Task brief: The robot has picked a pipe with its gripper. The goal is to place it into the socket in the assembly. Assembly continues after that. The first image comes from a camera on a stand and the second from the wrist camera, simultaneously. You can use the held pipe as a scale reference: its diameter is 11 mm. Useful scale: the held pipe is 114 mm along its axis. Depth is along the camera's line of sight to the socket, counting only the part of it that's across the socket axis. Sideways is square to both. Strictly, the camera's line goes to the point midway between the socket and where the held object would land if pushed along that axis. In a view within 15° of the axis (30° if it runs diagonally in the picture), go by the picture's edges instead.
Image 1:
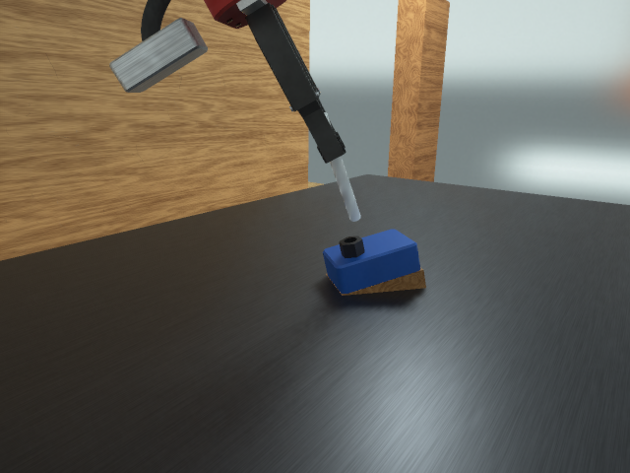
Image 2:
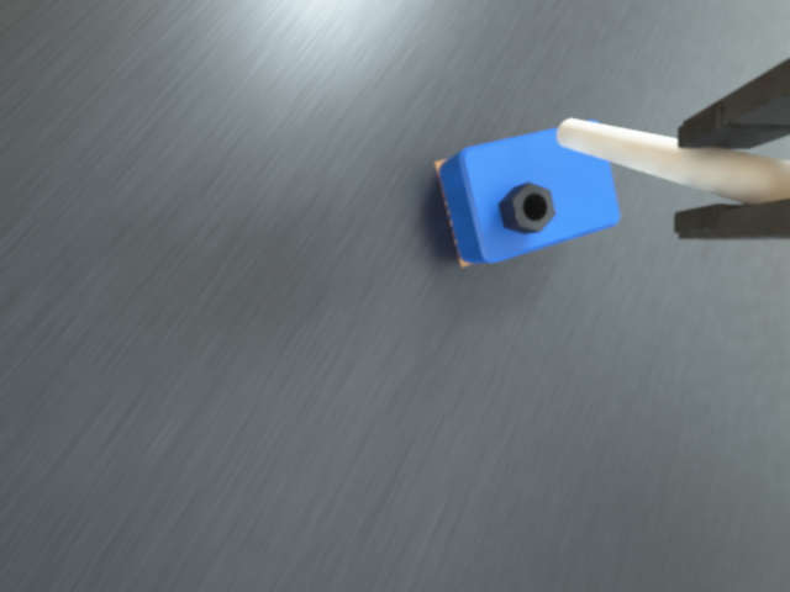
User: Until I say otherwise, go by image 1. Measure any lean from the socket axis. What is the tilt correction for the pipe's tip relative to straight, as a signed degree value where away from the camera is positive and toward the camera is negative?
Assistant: -23.2°

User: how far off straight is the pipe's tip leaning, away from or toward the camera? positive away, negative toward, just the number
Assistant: +23.2°

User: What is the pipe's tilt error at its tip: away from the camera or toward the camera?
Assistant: The tip is off by 23.2° away from the camera.

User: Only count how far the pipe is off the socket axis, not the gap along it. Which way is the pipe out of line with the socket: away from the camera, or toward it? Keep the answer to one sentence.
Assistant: It is out of line away from the camera.

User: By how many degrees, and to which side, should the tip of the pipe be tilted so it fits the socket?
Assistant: 6.3° to the left

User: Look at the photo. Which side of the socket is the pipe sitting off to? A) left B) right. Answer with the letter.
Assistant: B

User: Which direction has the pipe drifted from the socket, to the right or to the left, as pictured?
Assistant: It has drifted to the right.

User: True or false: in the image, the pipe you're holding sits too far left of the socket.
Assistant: False
